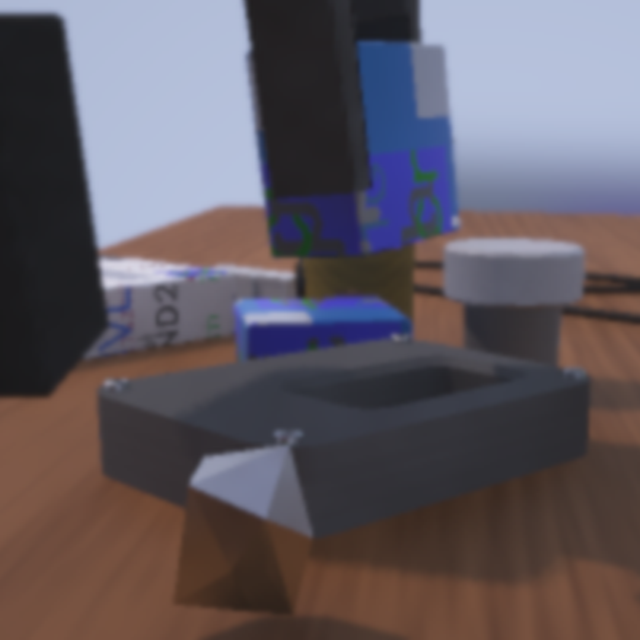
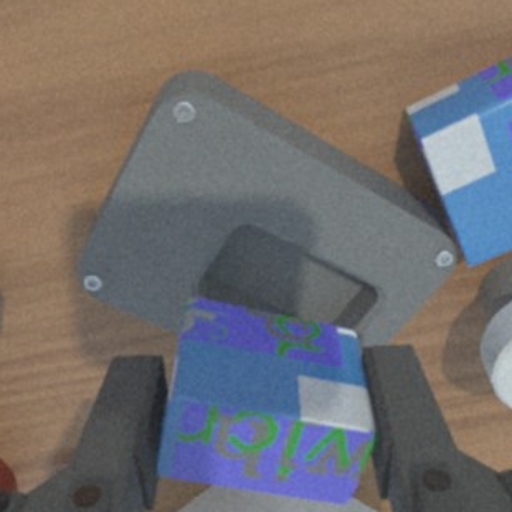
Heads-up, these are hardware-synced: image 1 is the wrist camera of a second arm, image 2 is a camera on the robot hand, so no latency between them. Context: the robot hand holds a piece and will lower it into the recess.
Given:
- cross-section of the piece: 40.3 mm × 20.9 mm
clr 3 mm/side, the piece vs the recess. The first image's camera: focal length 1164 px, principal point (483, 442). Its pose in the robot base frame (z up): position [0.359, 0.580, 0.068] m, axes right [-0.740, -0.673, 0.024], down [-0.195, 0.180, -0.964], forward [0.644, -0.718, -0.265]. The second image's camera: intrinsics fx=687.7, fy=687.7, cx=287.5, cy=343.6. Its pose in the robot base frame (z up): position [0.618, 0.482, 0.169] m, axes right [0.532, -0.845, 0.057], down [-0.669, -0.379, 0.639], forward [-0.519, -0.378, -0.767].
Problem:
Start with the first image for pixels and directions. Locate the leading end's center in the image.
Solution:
(370, 243)

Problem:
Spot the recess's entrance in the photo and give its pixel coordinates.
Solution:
(407, 379)

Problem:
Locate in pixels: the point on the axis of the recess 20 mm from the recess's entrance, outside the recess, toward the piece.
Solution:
(407, 282)

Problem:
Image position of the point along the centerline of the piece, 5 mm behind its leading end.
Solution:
(368, 217)

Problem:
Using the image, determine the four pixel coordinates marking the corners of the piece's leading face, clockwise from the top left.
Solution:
(270, 258), (376, 232), (460, 229), (363, 256)

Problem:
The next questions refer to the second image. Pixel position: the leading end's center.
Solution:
(264, 349)

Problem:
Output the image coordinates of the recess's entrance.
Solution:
(289, 296)

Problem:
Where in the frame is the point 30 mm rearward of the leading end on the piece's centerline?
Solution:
(264, 433)

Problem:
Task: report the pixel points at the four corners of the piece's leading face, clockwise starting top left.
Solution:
(188, 297), (355, 330), (331, 396), (174, 367)

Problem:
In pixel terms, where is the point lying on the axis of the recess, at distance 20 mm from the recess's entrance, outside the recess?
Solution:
(294, 343)

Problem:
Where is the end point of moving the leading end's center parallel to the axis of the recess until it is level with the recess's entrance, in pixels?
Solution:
(260, 281)

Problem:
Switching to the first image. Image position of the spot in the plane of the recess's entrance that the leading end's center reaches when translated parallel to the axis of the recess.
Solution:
(371, 385)

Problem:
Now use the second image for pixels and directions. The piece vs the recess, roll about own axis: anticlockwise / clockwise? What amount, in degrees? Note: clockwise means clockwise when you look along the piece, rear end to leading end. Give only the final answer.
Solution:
Anticlockwise, 18°

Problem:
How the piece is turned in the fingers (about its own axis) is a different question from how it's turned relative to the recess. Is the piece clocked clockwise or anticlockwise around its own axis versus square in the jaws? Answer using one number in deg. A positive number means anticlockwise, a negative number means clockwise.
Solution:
-16

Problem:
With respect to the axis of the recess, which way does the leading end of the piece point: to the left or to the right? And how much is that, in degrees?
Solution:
Right, 1°

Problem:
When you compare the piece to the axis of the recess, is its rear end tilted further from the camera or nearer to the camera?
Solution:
Nearer

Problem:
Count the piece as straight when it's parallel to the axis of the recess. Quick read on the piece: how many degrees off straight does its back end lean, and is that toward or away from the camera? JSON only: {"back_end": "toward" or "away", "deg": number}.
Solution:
{"back_end": "toward", "deg": 6}

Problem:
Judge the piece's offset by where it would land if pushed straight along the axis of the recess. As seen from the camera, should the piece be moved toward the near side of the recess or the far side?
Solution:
far

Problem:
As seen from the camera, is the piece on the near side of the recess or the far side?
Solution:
near

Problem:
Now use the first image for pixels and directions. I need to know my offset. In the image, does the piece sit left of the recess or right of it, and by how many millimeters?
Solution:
Left of it, 7.3 mm

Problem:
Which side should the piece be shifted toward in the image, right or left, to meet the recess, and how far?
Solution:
Right, 7.3 mm
